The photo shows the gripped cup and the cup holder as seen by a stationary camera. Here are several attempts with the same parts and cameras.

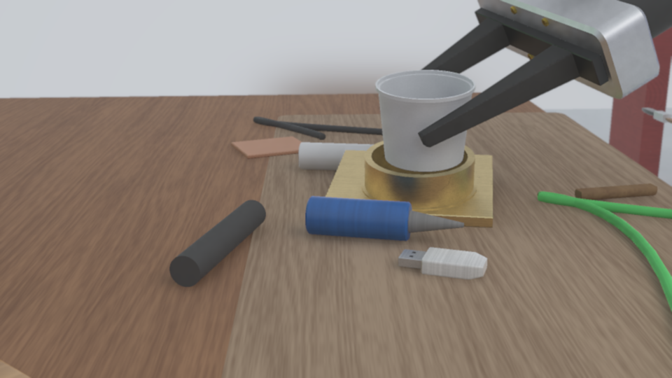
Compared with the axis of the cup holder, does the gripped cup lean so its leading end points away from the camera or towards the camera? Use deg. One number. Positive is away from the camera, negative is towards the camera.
0
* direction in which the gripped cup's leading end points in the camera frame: [0.03, 0.91, 0.41]
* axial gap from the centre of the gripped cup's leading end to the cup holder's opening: 0.2 mm

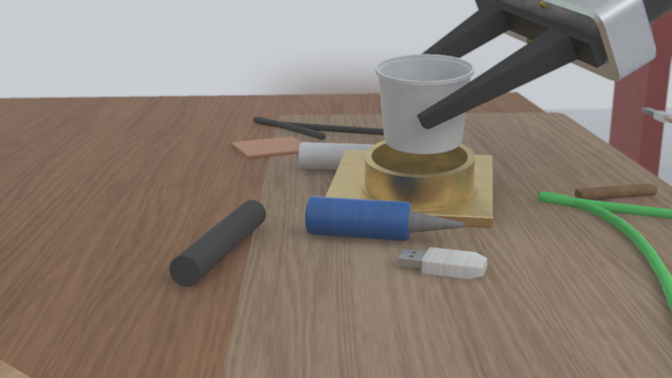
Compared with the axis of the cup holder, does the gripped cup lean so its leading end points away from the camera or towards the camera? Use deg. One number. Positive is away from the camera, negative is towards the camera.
0
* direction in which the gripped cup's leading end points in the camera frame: [0.03, 0.91, 0.41]
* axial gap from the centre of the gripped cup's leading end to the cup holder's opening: 7.2 mm

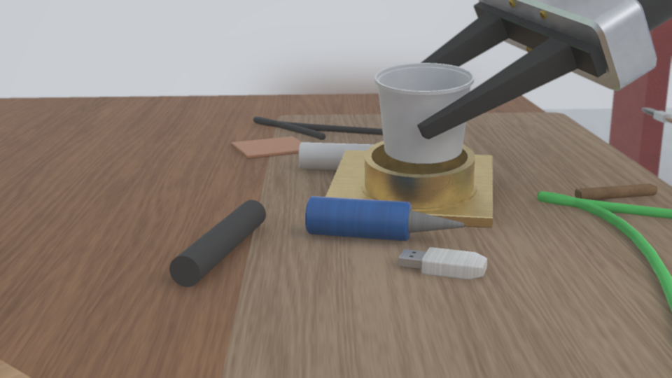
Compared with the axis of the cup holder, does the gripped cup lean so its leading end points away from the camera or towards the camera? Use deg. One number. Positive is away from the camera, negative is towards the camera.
0
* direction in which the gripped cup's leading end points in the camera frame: [0.03, 0.91, 0.41]
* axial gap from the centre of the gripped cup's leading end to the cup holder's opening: 3.0 mm

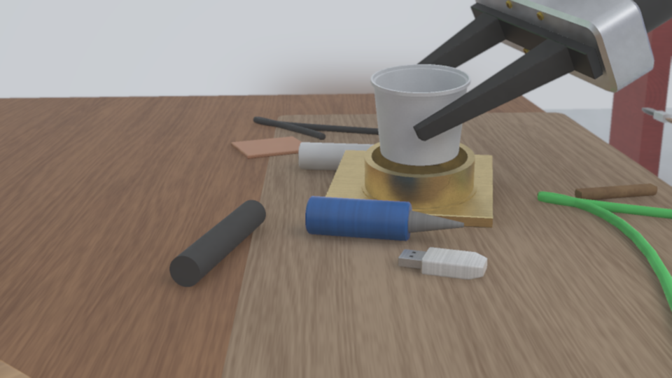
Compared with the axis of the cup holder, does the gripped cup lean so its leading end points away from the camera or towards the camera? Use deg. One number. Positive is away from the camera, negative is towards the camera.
0
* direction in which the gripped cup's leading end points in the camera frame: [0.03, 0.91, 0.41]
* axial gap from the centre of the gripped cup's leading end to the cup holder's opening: 3.1 mm

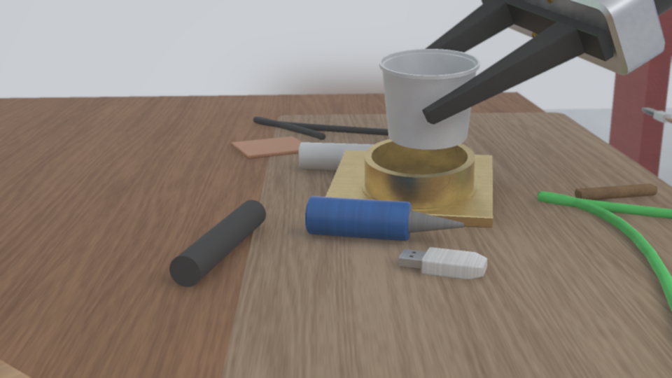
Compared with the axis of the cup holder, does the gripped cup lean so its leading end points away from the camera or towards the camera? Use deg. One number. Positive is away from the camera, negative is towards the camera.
0
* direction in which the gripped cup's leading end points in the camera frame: [0.03, 0.91, 0.41]
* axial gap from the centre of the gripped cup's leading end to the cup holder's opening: 11.9 mm

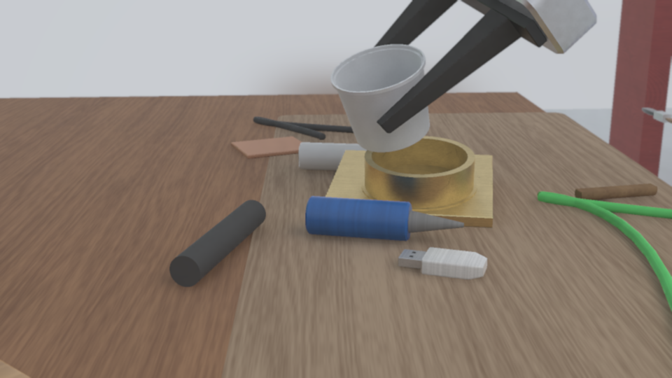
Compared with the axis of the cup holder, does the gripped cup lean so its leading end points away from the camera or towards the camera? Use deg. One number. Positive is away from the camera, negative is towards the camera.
11
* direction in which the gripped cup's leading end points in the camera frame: [0.24, 0.80, 0.55]
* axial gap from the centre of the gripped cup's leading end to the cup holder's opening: 7.3 mm

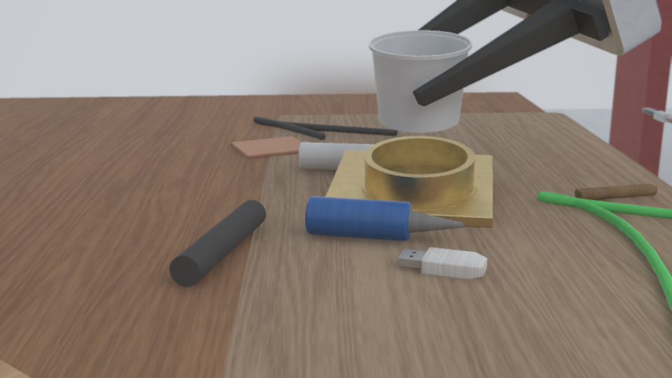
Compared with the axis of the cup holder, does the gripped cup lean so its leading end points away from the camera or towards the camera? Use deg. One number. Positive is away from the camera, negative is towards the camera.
0
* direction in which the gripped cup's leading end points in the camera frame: [0.03, 0.91, 0.42]
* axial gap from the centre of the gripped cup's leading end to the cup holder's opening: 24.4 mm

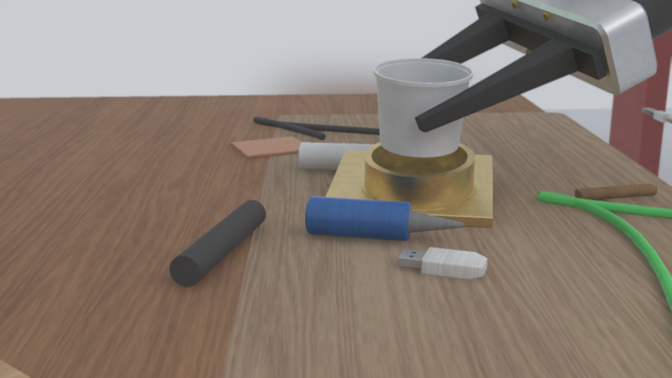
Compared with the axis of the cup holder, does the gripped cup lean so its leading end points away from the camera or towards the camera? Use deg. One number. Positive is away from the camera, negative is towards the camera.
-2
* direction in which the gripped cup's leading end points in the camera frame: [-0.01, 0.92, 0.39]
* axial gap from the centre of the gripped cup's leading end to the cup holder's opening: 6.9 mm
